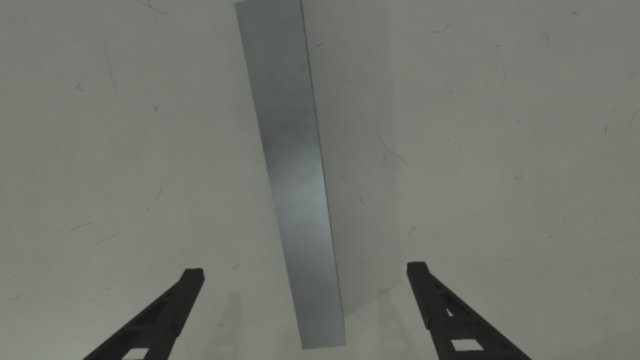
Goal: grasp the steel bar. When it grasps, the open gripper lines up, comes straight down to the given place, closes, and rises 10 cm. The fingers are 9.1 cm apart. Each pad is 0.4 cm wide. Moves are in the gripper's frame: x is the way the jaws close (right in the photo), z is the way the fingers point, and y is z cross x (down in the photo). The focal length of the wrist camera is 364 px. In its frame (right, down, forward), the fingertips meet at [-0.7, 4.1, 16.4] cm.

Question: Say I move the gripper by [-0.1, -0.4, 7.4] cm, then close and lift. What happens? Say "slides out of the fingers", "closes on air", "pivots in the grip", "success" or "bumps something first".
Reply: success
